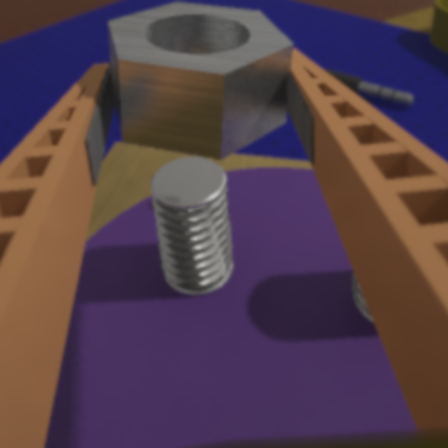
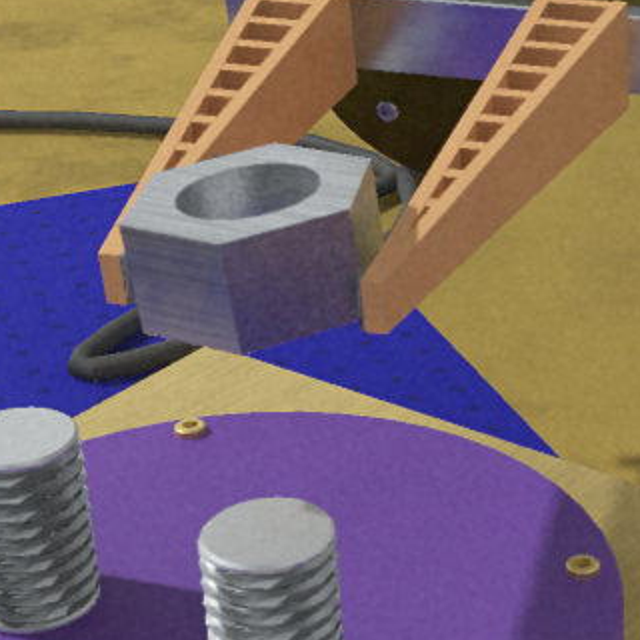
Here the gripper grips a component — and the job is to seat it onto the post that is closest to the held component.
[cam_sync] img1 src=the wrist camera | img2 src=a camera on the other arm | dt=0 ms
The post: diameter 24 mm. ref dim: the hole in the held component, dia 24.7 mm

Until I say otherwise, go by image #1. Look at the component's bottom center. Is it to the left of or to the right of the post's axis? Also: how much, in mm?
Right, 4.0 mm
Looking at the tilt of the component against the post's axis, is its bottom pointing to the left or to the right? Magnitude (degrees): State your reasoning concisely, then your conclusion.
Bottom at [195, 109]
20 mm back along its center line: [197, 33]
If it were straight, that would be at [188, 35]
The difference has a component of 8.6 px to the right
At about 4.34 px/mm, that's 8.6 / 4.34 = 2.0 mm
Its back end leans asin(2.0 / 20) = 6° that way, so its bottom points to the left
Final answer: Left, 6 degrees
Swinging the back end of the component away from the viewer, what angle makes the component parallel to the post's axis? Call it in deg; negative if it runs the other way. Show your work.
If it were straight, the component would be seen about 58° from end-on
It's seen about 60° from end-on
Its back end leans 60 - 58 = 2° away from the viewer, so its bottom points toward the viewer
Final answer: -2
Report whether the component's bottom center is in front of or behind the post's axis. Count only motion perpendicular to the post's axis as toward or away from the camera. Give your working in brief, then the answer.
Image #1: bottom at [195, 109], post at [188, 178]
Image #2: bottom at [269, 297], post at [267, 530]
Let g be the gap along the axis, d the offset away from image #1's camera, and s the offset to the right in image #1
s ≈ 4.0 mm
In image #1 it looks 16.4 mm out along the axis: 0.78 g + 0.63 d - 0.01 s = 16.4
In image #2 it looks 40.3 mm out along the axis: 0.85 g - 0.49 d + 0.22 s = 40.3
Solving: g = 35.8 mm, d = -18.3 mm
Final answer: In front
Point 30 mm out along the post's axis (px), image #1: [178, 94]
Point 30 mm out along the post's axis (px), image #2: [253, 378]
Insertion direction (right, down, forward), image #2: [-0.03, 0.90, 0.43]
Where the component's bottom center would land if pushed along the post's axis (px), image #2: [284, 474]
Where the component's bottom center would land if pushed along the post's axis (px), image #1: [206, 220]
